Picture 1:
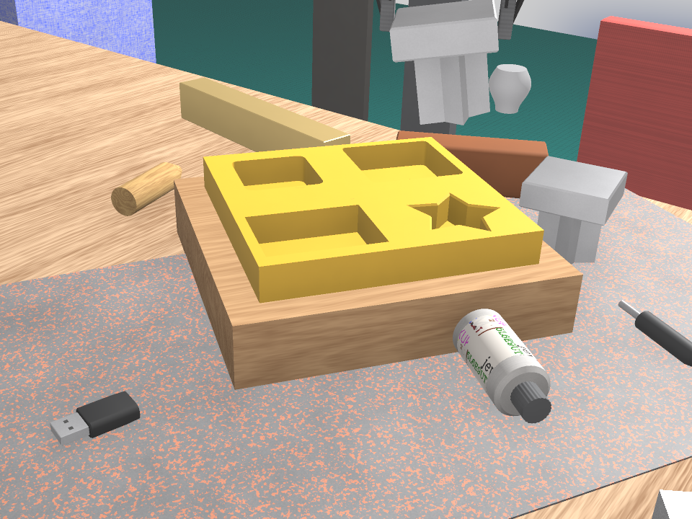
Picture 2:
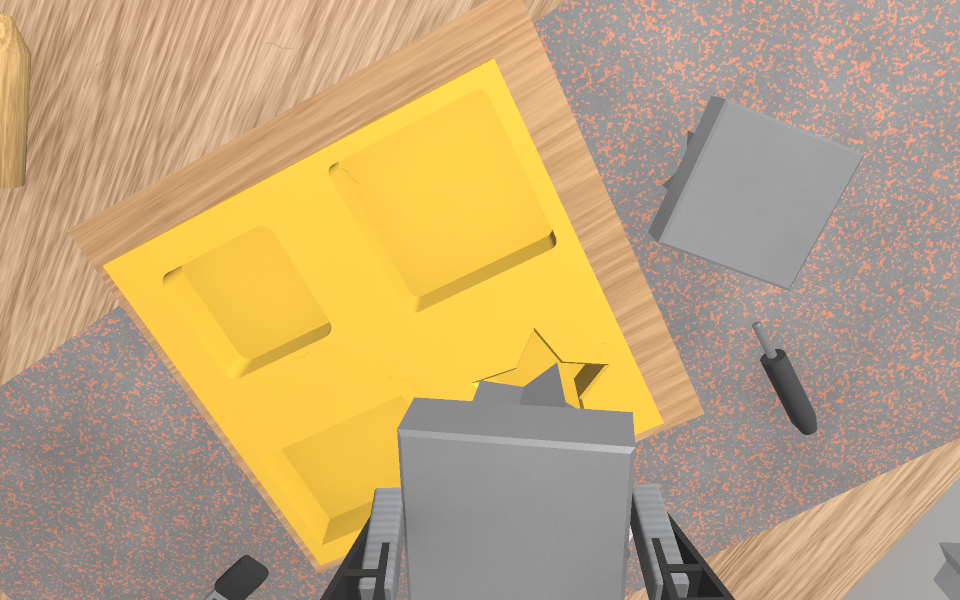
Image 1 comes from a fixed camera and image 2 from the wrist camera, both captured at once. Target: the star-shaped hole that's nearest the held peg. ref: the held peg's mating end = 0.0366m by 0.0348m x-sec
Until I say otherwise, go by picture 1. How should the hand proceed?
Tilt the held peg's rear end 9.4° right, pivoting on its leading end. Roll it 25.7° counterclockwise, as seen from its rear end. Move the held peg 7 mm right and 17 mm to the near side. Then push it straight in.
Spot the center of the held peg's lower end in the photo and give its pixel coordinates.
[451, 115]
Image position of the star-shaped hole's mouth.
[455, 212]
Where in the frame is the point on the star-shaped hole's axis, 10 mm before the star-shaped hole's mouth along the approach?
[457, 194]
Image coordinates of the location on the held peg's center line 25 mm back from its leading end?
[448, 66]
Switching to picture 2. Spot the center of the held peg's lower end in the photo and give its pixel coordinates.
[534, 419]
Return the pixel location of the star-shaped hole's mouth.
[542, 393]
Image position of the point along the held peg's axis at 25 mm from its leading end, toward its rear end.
[525, 469]
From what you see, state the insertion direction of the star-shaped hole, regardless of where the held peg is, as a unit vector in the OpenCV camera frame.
[0.00, -0.35, 0.94]
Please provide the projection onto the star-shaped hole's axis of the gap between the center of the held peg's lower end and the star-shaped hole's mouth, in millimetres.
46
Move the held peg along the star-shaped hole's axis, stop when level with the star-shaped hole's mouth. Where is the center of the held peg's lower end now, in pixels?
[525, 350]
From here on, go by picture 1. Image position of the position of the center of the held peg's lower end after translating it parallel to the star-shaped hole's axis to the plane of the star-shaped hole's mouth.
[443, 198]
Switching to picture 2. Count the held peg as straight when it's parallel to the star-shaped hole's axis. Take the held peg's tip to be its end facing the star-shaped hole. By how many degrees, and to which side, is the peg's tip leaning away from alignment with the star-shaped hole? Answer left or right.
9.2 degrees, right
